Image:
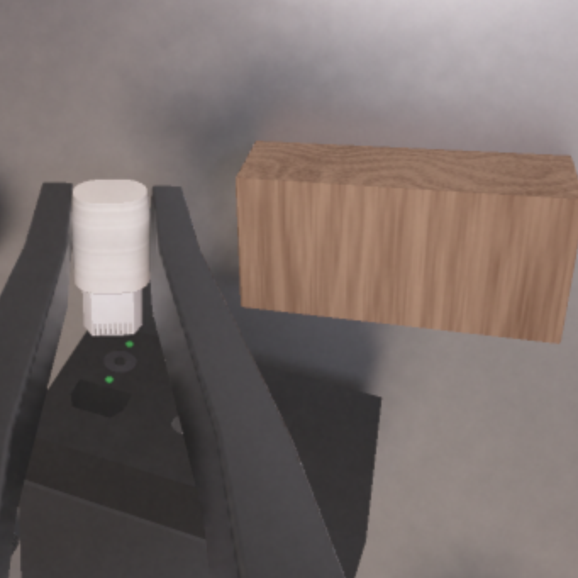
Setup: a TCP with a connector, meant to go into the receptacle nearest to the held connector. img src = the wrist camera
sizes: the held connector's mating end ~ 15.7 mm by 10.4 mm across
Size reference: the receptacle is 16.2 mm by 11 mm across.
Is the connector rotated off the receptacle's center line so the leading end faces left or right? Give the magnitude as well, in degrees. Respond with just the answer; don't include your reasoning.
3° right

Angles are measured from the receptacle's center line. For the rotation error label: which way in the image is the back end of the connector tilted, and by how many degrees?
Left, 3°

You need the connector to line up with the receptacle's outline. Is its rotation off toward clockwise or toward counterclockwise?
It's off toward counterclockwise.

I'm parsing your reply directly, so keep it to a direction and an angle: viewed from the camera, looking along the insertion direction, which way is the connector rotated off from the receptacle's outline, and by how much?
counterclockwise 22°

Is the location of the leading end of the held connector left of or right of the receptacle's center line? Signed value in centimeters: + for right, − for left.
0.30

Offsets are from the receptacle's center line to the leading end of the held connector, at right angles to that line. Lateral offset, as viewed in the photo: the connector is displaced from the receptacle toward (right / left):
Right

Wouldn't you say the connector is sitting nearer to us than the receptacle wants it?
No

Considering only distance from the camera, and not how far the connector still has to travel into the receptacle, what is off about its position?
It is too far from the camera

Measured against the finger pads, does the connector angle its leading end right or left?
Right

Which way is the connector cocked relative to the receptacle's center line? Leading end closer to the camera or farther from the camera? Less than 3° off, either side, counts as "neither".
neither

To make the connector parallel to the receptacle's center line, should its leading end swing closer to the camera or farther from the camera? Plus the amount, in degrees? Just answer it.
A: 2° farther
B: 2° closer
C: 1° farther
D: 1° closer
A
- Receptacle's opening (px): (98, 399)
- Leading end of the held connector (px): (113, 323)
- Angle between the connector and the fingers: 93°
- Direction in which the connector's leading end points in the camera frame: [-0.01, 0.89, 0.46]
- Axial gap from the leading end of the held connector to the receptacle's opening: 2.41 cm
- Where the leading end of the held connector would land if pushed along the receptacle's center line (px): (109, 389)
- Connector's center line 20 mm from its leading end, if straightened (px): (116, 262)
